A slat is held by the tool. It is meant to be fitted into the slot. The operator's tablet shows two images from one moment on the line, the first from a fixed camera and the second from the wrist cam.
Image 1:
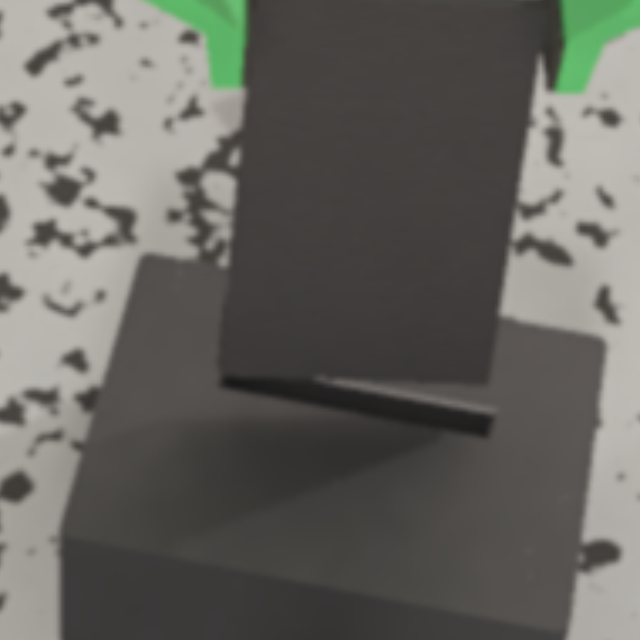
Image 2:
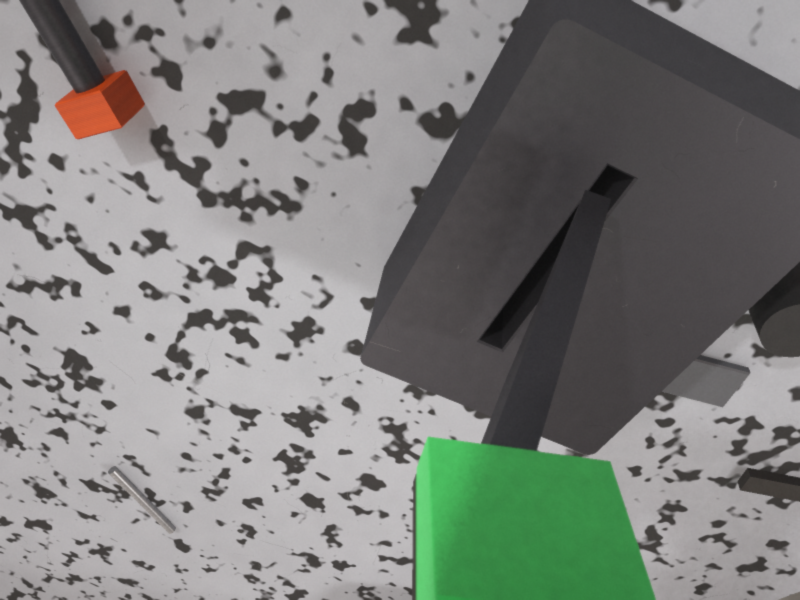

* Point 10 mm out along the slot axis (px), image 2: [550, 294]
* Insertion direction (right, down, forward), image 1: [-0.07, 0.73, 0.68]
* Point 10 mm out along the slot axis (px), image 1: [359, 370]
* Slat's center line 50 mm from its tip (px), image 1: [378, 180]
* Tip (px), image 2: [551, 301]
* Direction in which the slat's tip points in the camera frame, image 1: [-0.10, 0.87, 0.48]
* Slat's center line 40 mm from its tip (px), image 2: [511, 414]
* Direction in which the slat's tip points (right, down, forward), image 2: [0.35, -0.52, 0.78]
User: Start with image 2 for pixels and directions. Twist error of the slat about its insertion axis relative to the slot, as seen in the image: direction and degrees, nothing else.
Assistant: counterclockwise 12.6°
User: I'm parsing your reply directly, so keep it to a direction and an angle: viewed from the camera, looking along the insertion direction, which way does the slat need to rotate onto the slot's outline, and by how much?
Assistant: clockwise 12.6°
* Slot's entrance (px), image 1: [356, 398]
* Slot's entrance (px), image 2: [548, 268]
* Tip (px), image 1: [353, 373]
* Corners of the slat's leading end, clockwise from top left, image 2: [585, 189], [611, 198], [524, 391], [504, 382]
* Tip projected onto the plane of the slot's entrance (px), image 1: [349, 402]
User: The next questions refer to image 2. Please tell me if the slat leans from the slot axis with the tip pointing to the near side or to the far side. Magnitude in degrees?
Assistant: Far side, 7.4°
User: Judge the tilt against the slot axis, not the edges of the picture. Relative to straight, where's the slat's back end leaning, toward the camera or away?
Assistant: It's leaning toward the camera.
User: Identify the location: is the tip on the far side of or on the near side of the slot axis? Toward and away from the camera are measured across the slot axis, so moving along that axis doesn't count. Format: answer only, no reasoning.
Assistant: Far side
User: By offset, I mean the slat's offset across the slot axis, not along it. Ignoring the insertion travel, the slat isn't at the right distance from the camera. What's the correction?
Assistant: Bring it closer to the camera.
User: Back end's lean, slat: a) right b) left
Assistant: b
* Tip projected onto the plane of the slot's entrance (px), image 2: [550, 274]
